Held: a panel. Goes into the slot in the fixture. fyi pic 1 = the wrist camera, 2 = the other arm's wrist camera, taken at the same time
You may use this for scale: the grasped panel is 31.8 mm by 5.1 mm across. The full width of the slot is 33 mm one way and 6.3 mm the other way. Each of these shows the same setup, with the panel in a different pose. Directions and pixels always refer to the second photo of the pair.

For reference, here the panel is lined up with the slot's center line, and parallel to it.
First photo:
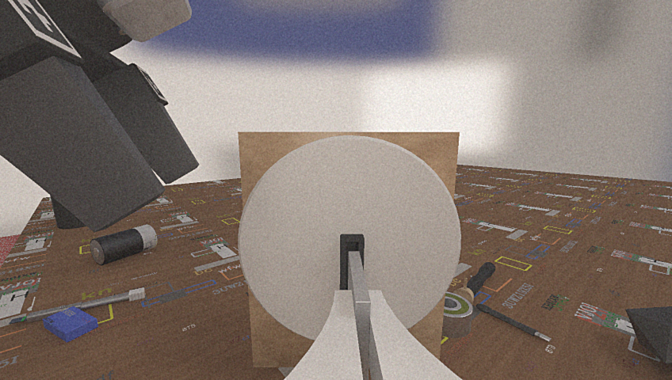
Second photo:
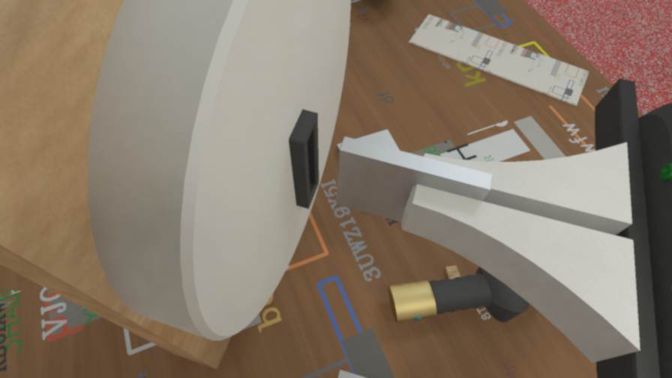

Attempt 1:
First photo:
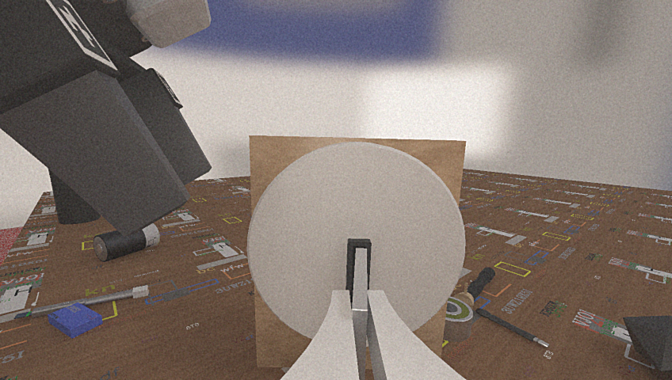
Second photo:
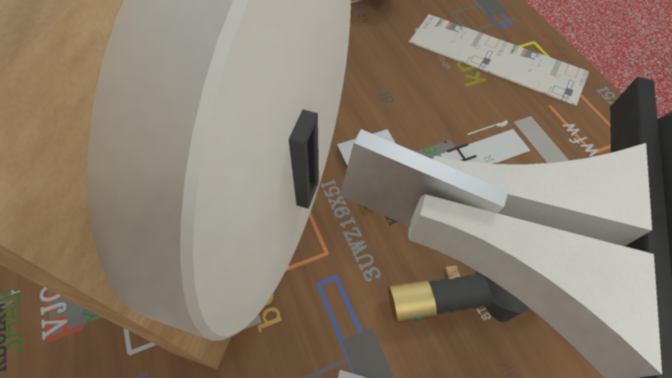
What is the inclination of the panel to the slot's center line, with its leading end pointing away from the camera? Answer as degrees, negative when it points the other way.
-2
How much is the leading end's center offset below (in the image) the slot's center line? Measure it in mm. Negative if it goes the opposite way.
-3.1
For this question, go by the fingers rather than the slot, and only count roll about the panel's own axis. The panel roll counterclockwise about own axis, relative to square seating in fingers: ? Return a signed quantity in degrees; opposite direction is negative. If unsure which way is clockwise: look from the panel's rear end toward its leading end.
0
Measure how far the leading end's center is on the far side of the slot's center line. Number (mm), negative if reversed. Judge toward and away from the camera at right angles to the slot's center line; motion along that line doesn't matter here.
-5.0
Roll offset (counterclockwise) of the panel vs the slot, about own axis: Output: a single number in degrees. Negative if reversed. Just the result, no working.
1
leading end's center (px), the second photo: [348, 165]
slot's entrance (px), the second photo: [312, 166]

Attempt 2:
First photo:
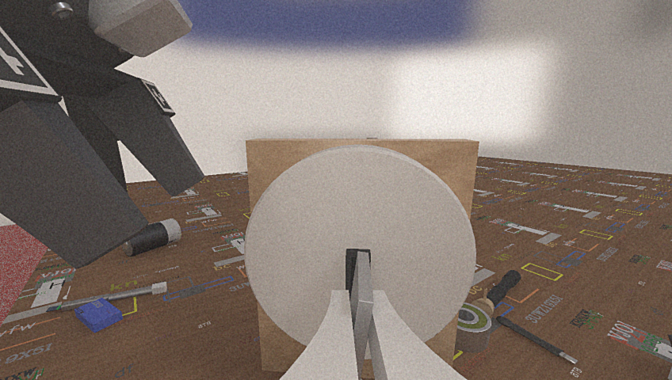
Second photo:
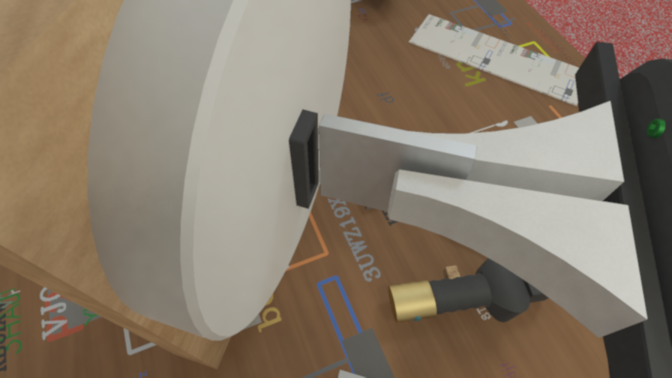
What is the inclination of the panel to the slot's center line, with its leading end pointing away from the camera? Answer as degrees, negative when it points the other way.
2
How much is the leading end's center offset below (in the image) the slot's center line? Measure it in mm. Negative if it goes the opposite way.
-3.3
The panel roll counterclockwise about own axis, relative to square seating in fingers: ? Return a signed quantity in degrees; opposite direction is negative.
-7
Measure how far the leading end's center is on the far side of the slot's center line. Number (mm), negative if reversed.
-4.4
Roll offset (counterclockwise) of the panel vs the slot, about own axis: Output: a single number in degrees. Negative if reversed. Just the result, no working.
-7
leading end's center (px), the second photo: [321, 157]
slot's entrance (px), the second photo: [312, 166]

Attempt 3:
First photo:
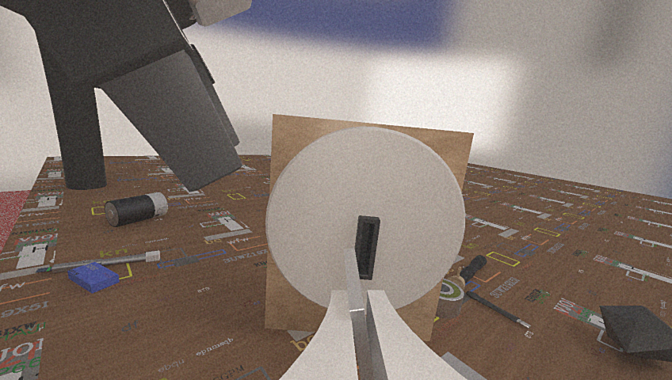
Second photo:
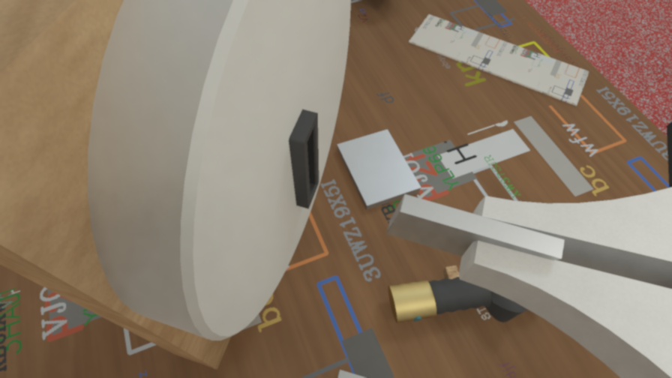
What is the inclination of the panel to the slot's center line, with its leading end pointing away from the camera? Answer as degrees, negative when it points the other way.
-2
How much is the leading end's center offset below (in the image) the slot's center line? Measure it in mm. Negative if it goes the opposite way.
8.5
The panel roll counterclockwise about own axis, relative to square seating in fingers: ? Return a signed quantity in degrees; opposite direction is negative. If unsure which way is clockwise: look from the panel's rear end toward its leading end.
9
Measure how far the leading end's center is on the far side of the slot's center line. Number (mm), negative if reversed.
-3.7
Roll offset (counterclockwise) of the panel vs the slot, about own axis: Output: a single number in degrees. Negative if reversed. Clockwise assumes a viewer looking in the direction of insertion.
14
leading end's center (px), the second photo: [394, 216]
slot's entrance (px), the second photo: [312, 166]

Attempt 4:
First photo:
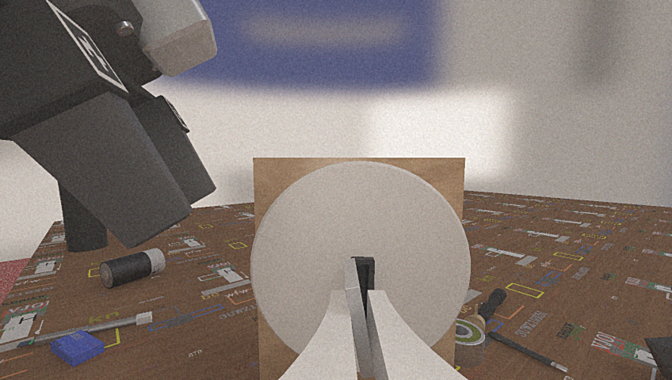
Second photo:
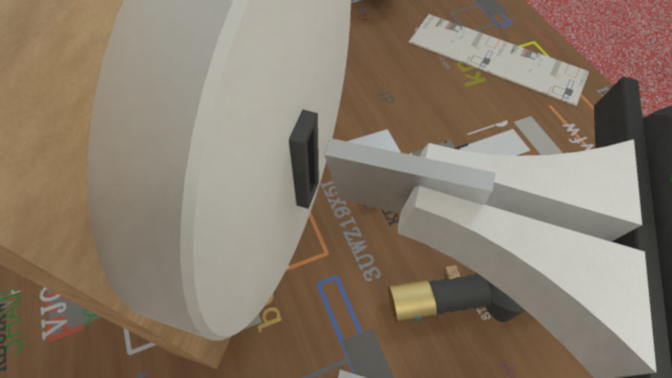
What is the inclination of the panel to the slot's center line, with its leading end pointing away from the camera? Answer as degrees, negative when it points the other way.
6
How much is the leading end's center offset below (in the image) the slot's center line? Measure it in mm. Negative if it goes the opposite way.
-0.1
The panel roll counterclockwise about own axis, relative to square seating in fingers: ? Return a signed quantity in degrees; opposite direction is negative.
10
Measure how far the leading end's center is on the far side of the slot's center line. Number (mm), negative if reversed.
-8.3
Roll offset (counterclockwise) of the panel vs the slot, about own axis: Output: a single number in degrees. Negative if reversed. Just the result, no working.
11
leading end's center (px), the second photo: [334, 171]
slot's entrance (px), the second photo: [312, 166]
